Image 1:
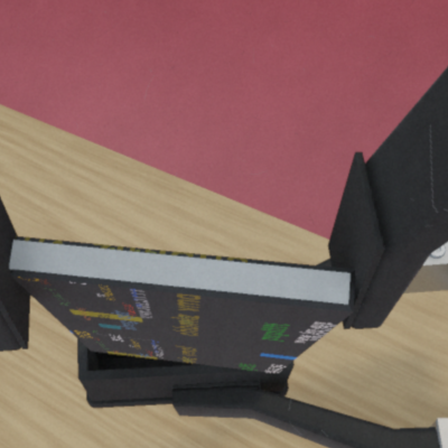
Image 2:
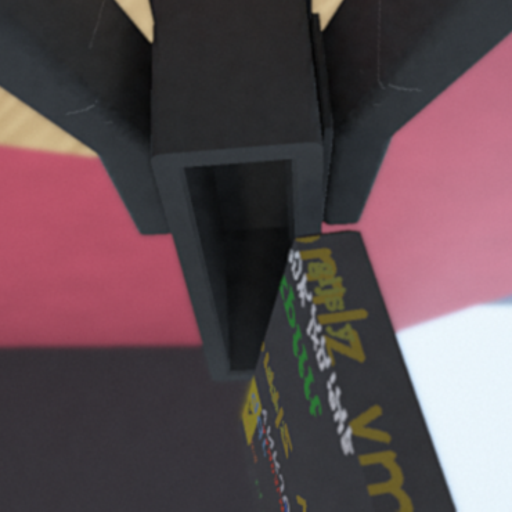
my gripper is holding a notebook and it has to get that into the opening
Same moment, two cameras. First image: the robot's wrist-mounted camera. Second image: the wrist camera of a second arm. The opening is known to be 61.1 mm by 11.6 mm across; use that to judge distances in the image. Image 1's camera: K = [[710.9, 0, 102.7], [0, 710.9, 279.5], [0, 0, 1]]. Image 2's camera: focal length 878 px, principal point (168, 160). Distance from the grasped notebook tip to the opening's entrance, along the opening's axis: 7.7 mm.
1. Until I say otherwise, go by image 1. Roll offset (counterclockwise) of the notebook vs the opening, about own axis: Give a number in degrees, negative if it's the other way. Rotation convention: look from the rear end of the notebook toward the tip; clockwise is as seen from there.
-10.3
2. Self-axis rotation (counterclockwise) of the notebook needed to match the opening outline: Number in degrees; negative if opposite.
+10.3
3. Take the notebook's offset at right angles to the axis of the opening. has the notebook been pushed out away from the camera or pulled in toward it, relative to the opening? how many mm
pulled in toward the camera, 4 mm
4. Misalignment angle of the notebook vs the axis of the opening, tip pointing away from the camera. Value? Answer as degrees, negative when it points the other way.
+9.9
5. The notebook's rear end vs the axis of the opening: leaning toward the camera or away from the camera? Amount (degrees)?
Toward, 9.9°
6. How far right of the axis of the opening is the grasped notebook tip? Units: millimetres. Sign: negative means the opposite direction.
0
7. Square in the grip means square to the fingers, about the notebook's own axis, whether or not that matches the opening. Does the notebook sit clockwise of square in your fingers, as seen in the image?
Yes
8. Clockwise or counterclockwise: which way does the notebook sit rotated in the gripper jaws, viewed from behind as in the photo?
Clockwise
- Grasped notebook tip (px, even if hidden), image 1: (183, 350)
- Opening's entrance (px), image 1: (182, 347)
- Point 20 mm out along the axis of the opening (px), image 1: (181, 326)
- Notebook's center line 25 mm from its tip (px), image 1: (182, 339)
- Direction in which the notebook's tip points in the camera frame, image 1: [0.12, 0.22, 0.97]
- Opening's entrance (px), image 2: (254, 290)
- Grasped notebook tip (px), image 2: (285, 342)
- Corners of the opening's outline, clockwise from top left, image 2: (183, 169), (292, 161), (301, 370), (230, 374)
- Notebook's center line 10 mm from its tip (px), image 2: (305, 417)
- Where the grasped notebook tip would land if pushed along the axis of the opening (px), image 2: (281, 288)
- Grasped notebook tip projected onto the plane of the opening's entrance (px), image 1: (184, 358)
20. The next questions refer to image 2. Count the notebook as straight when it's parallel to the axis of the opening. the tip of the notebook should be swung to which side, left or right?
right
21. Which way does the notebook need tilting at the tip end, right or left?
Right
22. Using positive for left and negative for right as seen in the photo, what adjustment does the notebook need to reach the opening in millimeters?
+4 mm
